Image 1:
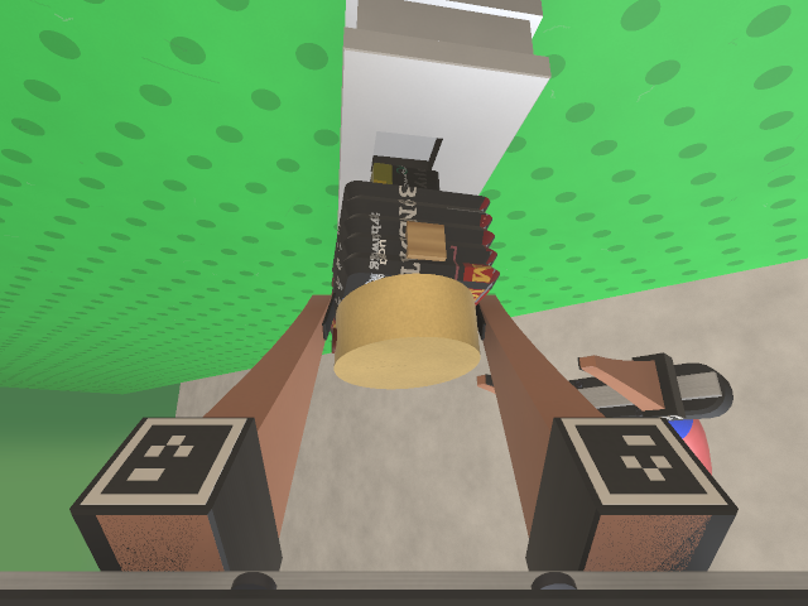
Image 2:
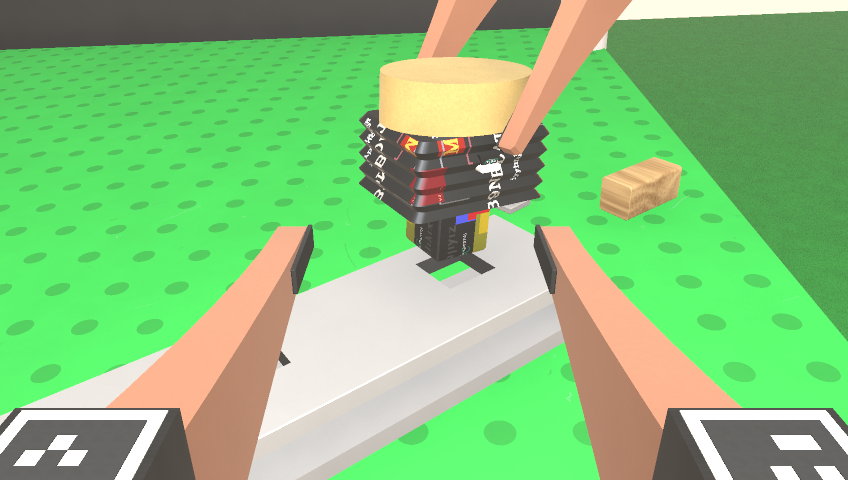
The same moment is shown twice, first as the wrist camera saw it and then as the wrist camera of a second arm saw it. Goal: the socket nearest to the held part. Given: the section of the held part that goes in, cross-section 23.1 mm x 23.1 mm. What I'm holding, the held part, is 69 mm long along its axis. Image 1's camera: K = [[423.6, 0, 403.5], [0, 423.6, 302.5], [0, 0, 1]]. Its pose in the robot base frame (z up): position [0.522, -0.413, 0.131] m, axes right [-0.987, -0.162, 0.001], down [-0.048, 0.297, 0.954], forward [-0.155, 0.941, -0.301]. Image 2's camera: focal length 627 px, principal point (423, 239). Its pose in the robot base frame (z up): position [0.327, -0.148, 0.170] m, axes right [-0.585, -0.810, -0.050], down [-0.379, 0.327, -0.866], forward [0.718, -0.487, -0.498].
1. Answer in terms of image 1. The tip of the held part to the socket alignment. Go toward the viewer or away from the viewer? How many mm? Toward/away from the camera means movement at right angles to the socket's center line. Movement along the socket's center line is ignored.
Toward, 3.3 mm
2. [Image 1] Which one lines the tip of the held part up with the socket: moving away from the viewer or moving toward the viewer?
Toward
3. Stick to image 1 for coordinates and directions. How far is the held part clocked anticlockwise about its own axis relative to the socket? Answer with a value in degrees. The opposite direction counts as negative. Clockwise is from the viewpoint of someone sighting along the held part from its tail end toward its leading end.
-4
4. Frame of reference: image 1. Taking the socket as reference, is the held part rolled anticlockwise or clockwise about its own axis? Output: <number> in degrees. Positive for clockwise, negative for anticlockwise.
4
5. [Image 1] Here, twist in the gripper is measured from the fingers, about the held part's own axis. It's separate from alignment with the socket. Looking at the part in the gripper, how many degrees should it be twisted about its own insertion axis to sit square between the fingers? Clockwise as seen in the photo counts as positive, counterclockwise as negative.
-13°
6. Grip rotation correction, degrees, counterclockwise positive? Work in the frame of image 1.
+13°
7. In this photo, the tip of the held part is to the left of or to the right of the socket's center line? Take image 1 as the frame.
Left
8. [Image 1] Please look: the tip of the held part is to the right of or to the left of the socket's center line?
Left
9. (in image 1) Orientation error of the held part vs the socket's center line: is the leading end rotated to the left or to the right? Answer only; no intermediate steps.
Left
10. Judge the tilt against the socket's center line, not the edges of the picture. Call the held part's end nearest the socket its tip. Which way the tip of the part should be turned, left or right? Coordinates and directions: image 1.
It should be turned to the right.
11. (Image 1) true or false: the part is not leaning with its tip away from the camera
false
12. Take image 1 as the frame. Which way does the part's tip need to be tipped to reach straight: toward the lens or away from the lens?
Toward the lens, by 6°.
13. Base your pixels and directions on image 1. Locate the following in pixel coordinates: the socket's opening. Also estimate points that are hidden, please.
(404, 156)
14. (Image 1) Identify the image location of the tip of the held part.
(399, 187)
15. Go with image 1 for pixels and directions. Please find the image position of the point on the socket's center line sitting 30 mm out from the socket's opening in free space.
(404, 228)
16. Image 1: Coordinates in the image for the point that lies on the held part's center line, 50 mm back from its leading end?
(403, 310)
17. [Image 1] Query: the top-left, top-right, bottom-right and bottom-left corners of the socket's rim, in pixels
(376, 131), (443, 138), (428, 177), (370, 171)
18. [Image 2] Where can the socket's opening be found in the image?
(455, 266)
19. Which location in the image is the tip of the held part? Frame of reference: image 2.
(445, 244)
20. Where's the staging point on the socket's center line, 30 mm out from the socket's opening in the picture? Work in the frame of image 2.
(453, 200)
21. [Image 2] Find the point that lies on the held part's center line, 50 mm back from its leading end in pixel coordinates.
(454, 122)
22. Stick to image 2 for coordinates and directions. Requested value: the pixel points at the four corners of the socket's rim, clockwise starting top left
(415, 264), (459, 245), (495, 267), (450, 288)
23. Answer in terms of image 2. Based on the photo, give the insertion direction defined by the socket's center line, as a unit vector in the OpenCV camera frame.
[0.05, 0.87, 0.50]
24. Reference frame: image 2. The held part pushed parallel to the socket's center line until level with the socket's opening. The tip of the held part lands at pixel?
(446, 267)
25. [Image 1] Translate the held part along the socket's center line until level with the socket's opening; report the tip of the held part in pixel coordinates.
(399, 161)
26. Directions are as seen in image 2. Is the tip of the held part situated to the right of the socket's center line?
No
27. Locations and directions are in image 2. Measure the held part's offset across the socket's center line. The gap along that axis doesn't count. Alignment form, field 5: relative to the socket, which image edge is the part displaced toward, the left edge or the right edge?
Left edge
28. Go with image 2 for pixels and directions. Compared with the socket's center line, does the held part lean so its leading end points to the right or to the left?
Left
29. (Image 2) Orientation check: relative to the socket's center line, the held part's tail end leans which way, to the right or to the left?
Right
